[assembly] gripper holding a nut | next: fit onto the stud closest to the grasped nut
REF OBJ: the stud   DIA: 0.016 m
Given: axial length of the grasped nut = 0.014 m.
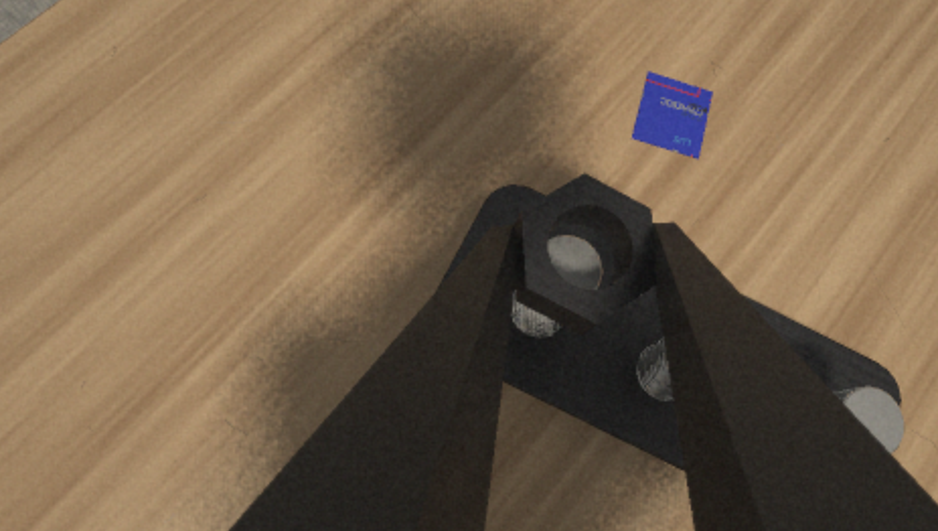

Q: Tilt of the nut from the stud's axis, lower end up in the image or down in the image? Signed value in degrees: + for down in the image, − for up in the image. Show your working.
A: Lower end at [575, 263]
10 mm back along its center line: [586, 251]
If it were straight, that would be at [584, 250]
The difference has a component of 0.6 px down in the image
At about 4.99 px/mm, that's 0.6 / 4.99 = 0.1 mm
Its upper end leans asin(0.1 / 10) = 1° that way, so its lower end points up in the image
So: -1
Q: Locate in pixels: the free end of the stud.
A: [567, 268]
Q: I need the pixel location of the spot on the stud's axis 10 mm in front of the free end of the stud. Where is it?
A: [576, 257]
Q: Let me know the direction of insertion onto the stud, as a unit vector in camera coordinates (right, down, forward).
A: [-0.18, 0.29, 0.94]
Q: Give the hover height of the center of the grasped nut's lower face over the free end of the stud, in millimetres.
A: 8.8 mm
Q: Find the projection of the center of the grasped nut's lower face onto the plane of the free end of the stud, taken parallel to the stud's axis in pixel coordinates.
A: [568, 273]
